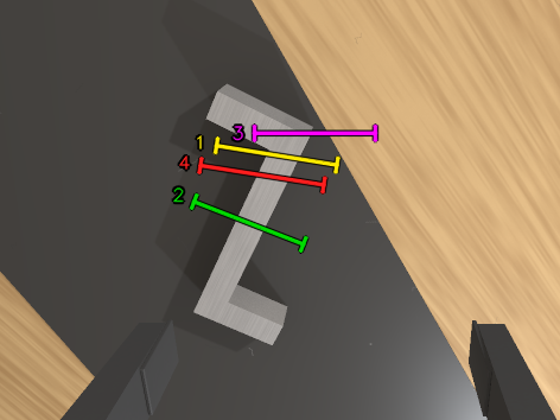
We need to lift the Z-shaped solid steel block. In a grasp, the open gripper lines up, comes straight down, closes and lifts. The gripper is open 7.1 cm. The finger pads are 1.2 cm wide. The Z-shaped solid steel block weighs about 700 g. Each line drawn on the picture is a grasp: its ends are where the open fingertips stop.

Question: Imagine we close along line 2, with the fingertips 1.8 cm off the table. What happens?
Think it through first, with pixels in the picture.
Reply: Open fingertips: [194, 201] and [303, 244]
Way in: clear.
The fingers overlap it by 0.6 cm from their tips.
Width at the pads: 1.7 cm
Once gripped, the pads press on it head-on.
Weight: about 700 g
Center of mass: [251, 222], 0.2 cm horizontally from the middle of where it's gripped
The pads can hold that.
Answer: It's held firmly, and lifts cleanly.
